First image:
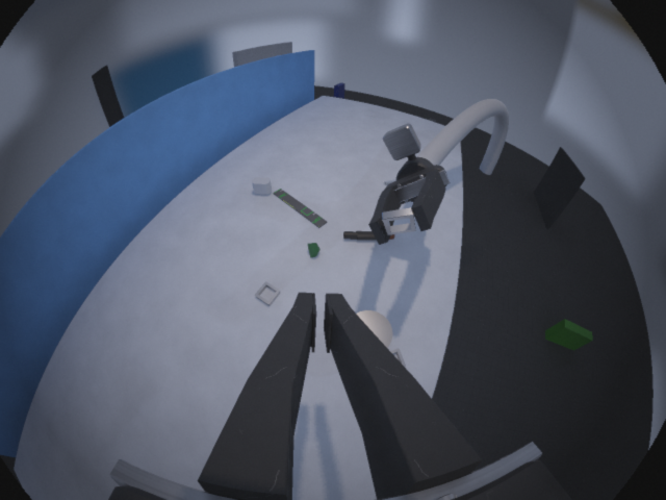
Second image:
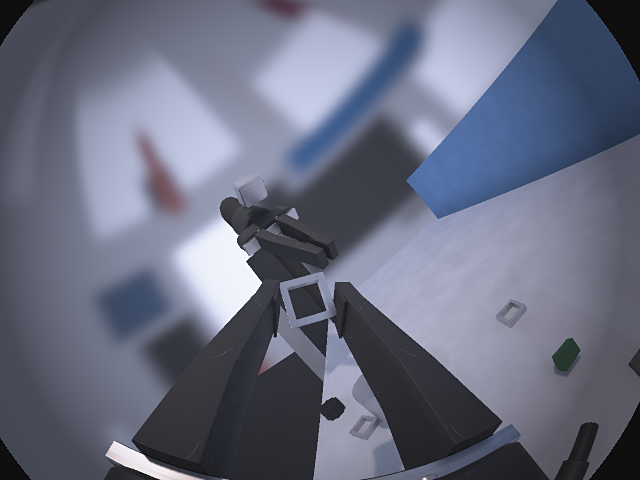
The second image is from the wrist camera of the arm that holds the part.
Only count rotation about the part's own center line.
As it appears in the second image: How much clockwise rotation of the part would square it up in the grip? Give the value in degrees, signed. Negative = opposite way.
18

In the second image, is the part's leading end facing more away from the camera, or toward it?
away

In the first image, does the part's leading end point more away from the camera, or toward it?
toward
